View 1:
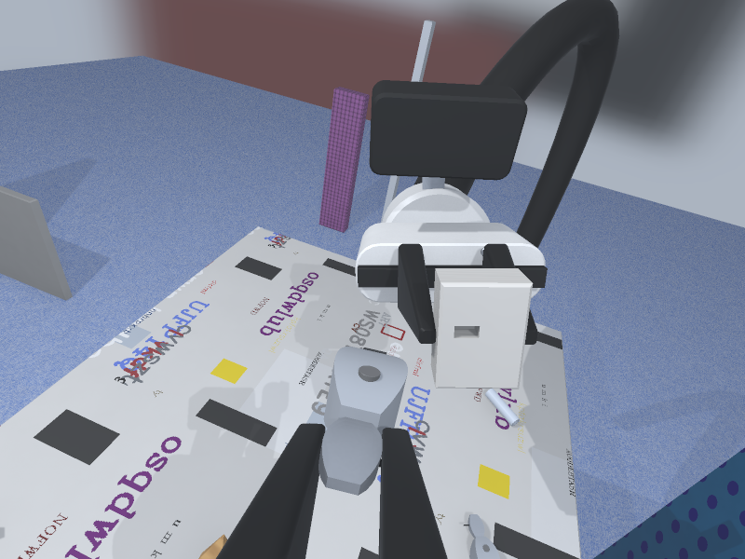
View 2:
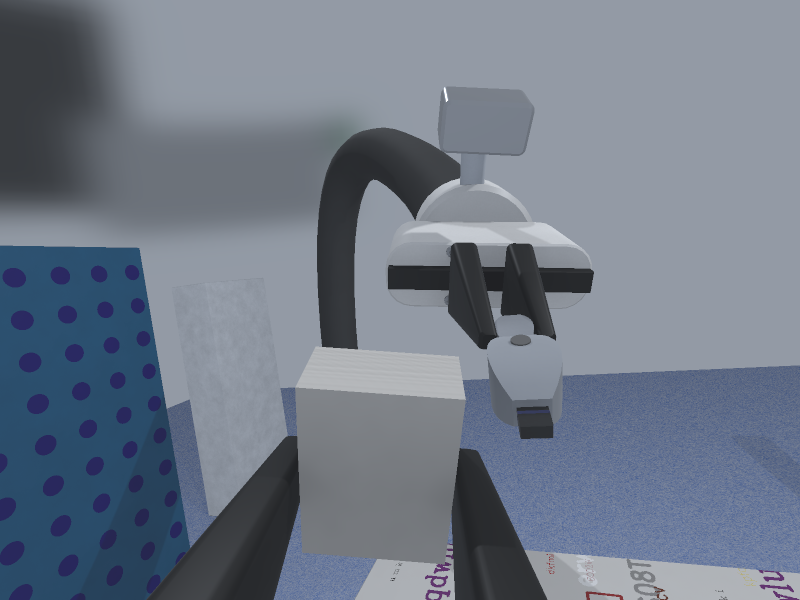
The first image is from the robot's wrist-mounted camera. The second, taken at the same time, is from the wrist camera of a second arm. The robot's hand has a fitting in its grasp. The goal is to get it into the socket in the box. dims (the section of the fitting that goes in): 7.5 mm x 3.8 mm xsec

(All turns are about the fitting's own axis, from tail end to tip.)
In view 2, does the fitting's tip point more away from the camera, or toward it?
toward
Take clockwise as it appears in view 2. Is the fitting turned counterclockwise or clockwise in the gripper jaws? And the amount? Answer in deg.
counterclockwise, 9°
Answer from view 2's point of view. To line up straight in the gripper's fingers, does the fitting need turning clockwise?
yes
